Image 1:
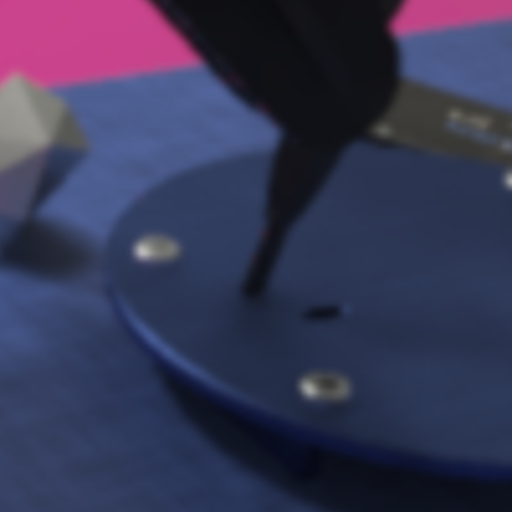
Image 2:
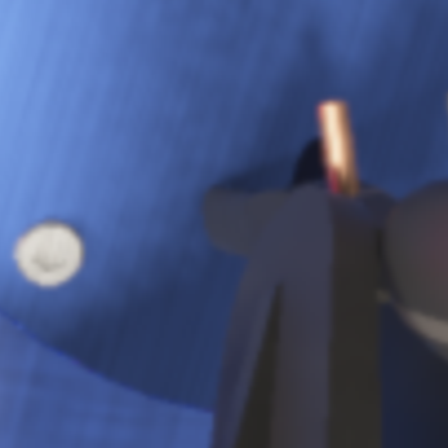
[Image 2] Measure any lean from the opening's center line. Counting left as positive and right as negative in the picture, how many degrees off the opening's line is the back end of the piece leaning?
-10°
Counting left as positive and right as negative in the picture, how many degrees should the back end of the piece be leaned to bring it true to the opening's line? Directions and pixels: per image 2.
10°
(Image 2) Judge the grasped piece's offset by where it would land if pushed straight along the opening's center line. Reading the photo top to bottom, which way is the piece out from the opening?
Toward the bottom
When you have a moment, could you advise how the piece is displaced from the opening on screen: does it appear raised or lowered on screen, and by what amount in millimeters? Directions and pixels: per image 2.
Lowered, 3.7 mm
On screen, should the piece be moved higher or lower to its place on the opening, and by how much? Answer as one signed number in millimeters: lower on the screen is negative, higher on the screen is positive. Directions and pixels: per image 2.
+3.7 mm
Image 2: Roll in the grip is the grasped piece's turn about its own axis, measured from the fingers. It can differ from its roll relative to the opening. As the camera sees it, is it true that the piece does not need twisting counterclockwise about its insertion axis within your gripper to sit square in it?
Yes
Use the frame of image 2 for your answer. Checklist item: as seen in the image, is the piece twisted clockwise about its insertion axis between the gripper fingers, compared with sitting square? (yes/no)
No
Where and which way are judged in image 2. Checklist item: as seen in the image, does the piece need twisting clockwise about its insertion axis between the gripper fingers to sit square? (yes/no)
Yes
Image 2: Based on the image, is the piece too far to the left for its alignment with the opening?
Yes
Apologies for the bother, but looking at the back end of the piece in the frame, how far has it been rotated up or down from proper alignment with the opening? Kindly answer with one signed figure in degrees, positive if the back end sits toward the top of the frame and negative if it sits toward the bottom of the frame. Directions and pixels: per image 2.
+9°
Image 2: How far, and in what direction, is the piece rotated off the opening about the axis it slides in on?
23 degrees counterclockwise
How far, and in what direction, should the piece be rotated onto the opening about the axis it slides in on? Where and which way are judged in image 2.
23 degrees clockwise
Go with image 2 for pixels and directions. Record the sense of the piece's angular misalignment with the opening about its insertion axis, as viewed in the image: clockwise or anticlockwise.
anticlockwise
